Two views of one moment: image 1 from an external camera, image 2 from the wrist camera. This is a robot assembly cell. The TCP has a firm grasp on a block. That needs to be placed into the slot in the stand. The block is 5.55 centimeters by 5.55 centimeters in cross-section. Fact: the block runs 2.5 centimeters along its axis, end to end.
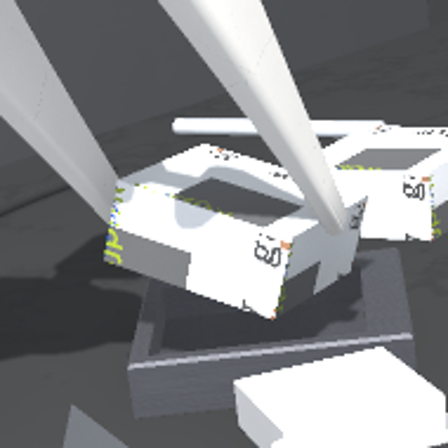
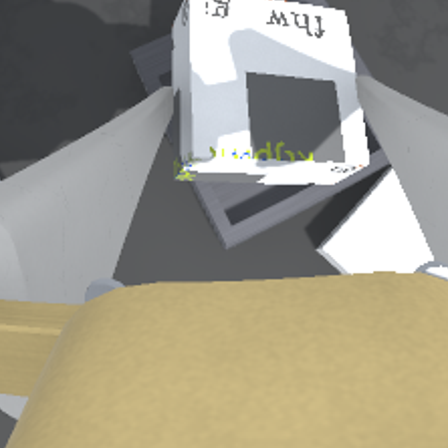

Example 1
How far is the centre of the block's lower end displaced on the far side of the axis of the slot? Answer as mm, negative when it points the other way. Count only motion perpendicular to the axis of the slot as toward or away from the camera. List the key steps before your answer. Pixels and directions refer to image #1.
Image #1: lower end at [229, 266], slot at [258, 308]
Image #2: lower end at [251, 105], slot at [269, 112]
Let g be the gap along the axis, d the offset away from image #1's camera, and s the offset to the right in image #1
s ≈ -7.0 mm
In image #1 it looks 13.5 mm out along the axis: 0.95 g + 0.32 d = 13.5
In image #2 it looks -6.5 mm across the axis (right is positive): -0.74 d + 0.68 s = -6.5
Solving: g = 13.4 mm, d = 2.4 mm
Answer: 2.4
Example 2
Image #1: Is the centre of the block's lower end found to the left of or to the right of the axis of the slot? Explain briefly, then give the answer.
Lower end at [229, 266], slot at [258, 308]
Gap along the axis ≈ 13.4 mm
Pushed straight in, it lands at [234, 309]
Its miss has a component of 23.5 px left
Scale that way ≈ 3.36 px/mm
Offset = 23.5 / 3.36 = 7.0 mm
Answer: left
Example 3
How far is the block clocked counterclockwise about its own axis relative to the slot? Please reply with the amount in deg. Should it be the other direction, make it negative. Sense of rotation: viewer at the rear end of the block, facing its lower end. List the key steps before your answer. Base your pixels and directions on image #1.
Across its lower end, its midline runs from [148, 239] to [313, 295]
Matched to the slot, that would run from [137, 250] to [321, 282]
So it's rolled about 24° clockwise
Answer: -24
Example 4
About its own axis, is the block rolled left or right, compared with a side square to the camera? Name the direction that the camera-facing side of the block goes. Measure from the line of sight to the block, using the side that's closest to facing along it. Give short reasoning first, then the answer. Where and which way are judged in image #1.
Across its lower end, its midline runs from [148, 239] to [313, 295]
Square to the camera, that would run from [137, 249] to [321, 284]
So it's rolled about 22° left
Answer: left
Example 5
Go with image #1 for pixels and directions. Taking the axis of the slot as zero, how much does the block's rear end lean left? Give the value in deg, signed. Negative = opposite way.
-17
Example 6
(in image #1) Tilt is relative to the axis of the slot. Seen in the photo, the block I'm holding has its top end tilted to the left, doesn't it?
No
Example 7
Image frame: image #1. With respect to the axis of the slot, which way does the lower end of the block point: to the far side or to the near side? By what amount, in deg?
4° to the far side
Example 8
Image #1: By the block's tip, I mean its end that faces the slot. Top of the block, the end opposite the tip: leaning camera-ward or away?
Camera-ward
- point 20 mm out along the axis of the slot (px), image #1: [250, 244]
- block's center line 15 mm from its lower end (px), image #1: [239, 218]
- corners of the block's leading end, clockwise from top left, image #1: [103, 260], [190, 219], [350, 272], [273, 320]
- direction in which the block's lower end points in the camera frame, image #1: [-0.14, 0.86, 0.50]
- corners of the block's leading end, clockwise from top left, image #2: [172, 26], [314, 44], [332, 184], [173, 180]
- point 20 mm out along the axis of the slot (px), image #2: [274, 95]
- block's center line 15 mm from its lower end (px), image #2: [267, 87]
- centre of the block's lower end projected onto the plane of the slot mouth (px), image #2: [249, 116]
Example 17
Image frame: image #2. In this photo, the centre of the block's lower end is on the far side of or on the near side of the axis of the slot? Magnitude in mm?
3.2 mm to the near side
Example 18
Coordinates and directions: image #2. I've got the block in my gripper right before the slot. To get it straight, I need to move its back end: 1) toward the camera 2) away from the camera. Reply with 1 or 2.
1
